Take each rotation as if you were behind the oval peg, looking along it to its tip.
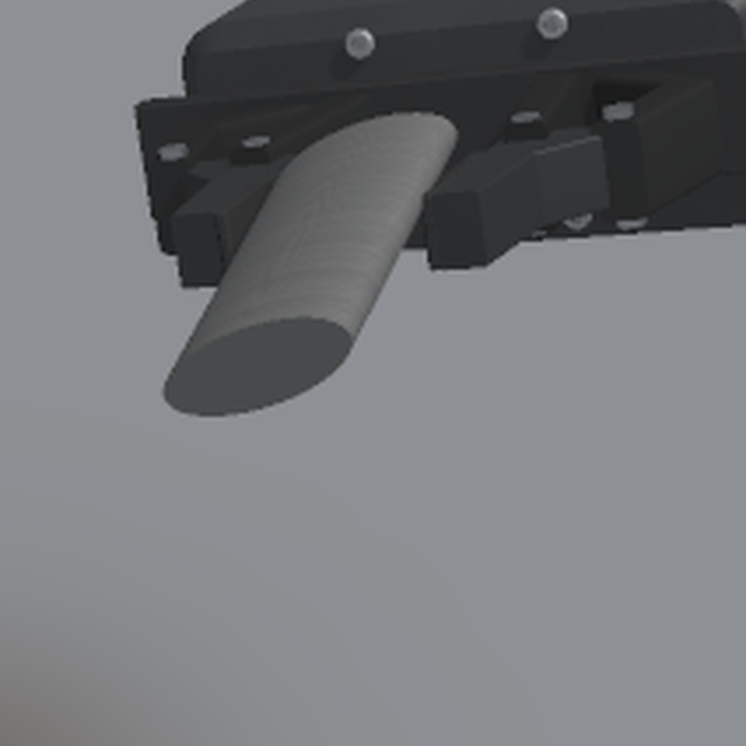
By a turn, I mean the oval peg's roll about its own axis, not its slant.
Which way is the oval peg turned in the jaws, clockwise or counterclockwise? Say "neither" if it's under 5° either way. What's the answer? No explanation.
Clockwise
